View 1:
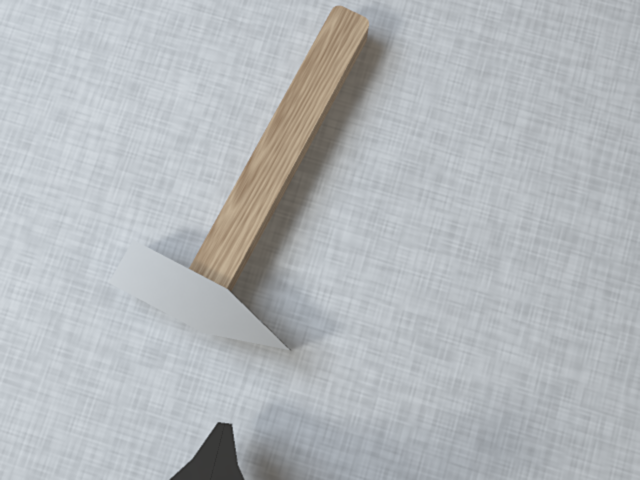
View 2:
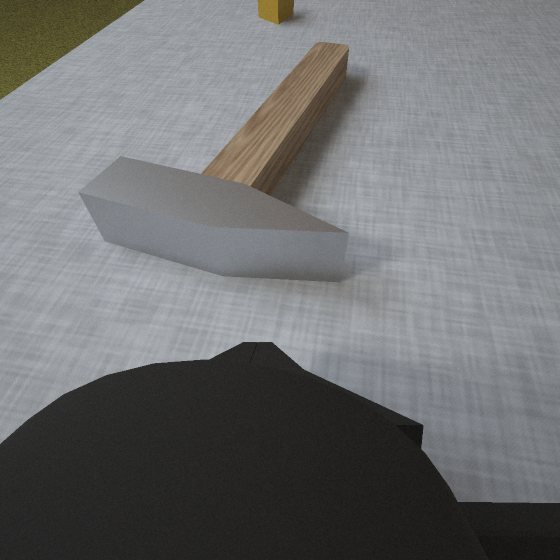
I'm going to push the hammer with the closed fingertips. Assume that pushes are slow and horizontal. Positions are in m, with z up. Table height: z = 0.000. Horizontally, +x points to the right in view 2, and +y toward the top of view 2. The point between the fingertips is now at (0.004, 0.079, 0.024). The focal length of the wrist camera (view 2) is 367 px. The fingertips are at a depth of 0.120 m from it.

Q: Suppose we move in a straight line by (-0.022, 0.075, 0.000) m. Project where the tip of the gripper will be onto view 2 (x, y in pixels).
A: (215, 212)

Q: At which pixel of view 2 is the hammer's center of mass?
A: (209, 206)

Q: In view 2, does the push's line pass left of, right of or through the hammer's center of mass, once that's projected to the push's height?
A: Through it

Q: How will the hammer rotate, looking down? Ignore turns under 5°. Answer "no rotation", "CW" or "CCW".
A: no rotation

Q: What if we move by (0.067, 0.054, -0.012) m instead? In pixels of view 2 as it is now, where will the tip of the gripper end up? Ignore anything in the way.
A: (416, 261)
